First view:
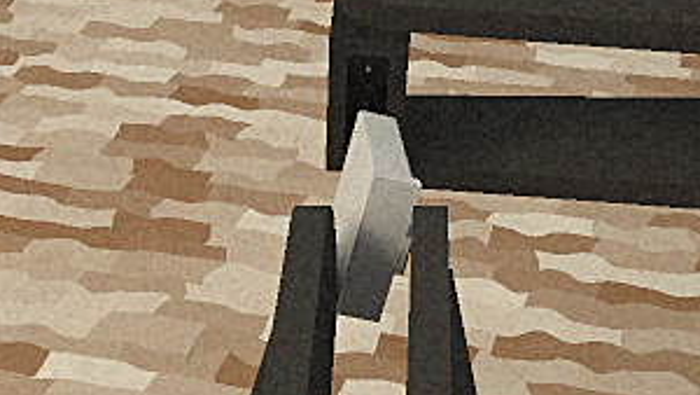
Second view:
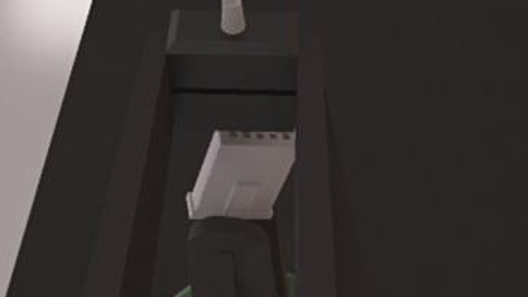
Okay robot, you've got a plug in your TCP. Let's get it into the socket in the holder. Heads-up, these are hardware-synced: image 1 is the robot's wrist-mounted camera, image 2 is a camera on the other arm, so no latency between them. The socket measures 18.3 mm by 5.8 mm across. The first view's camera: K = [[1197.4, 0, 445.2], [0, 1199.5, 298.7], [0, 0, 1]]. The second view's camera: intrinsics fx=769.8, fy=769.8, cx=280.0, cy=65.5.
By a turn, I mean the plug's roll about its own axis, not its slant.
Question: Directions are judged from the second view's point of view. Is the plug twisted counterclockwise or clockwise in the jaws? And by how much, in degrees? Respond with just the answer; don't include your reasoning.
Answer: counterclockwise, 17 degrees
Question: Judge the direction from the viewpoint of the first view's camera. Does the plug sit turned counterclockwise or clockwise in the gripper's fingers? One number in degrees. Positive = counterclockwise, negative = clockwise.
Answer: -17
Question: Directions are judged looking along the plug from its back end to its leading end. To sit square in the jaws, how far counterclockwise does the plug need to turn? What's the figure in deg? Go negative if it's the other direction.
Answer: 17
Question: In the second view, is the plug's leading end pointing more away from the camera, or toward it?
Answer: toward
